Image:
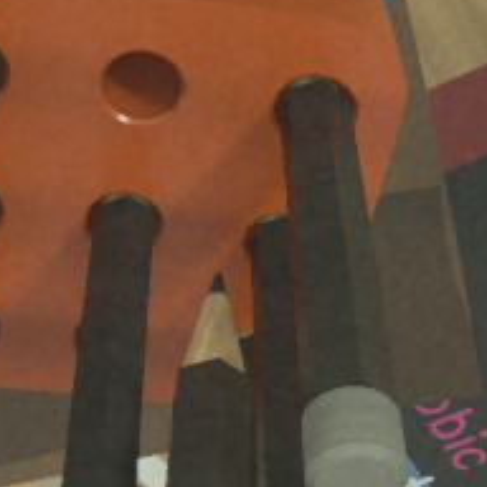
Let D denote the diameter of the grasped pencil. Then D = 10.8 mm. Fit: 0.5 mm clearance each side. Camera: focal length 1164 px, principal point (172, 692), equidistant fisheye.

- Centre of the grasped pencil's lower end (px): (218, 275)
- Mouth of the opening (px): (141, 88)
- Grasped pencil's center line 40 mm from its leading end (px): (207, 474)
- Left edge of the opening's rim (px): (100, 87)
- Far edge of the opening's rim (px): (140, 121)
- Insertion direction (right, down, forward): [0.03, -0.85, 0.52]
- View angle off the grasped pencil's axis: 36.0°
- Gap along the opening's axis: 21.9 mm
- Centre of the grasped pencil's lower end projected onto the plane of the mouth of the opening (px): (218, 191)
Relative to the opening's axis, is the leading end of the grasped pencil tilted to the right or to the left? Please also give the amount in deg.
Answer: Right, 2.0°
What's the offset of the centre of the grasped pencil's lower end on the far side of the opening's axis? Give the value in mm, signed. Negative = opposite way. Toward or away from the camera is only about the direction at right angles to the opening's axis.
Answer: 18.3
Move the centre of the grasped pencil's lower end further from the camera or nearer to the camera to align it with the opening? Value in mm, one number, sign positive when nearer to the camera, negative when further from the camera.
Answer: 18.3
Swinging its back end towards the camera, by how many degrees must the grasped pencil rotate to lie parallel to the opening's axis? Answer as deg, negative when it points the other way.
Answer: -1.9
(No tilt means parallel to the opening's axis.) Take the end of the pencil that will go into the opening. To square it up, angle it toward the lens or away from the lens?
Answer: Toward the lens
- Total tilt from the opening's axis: 2.7°
